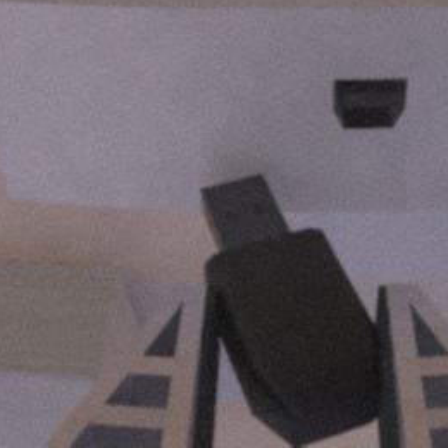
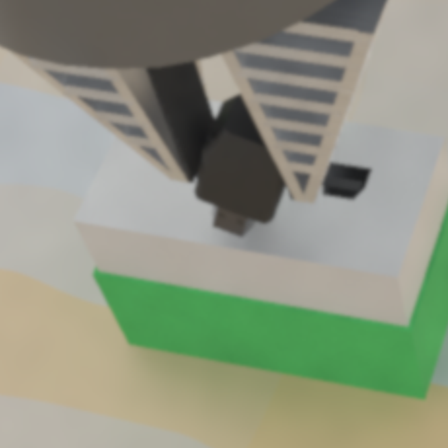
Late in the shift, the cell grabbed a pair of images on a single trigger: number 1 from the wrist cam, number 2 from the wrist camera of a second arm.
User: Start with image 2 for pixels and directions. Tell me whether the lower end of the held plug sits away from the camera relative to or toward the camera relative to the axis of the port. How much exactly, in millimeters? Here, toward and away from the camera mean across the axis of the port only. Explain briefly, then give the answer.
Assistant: Image 2: tip at [233, 216], port at [344, 181]
Image 1: tip at [231, 198], port at [369, 104]
Let g be the gap along the axis, d the offset away from image 2's camera, and s the offset to the right in image 2
s ≈ -21.5 mm
In image 2 it looks -1.9 mm out along the axis: 0.63 g + 0.77 d + 0.05 s = -1.9
In image 1 it looks 10.5 mm out along the axis: 0.66 g - 0.69 d - 0.31 s = 10.5
Solving: g = 2.5 mm, d = -3.1 mm
Answer: toward, 3.1 mm

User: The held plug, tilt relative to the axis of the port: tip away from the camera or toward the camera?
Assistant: away

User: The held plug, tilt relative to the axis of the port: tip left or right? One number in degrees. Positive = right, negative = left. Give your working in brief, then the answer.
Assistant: Tip at [233, 216]
30 mm back along its center line: [256, 133]
If it were straight, that would be at [195, 109]
The difference has a component of 51.5 px right
At about 6.08 px/mm, that's 51.5 / 6.08 = 8.5 mm
Its rear end leans asin(8.5 / 30) = 16° that way, so its tip points left
Answer: -16
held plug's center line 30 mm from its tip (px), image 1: [321, 390]
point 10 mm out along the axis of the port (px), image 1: [375, 162]
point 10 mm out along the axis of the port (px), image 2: [336, 147]
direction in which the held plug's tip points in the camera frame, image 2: [-0.30, 0.40, 0.86]
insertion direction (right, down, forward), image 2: [0.04, 0.54, 0.84]
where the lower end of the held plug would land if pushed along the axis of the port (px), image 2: [236, 224]
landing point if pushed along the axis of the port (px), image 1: [232, 184]
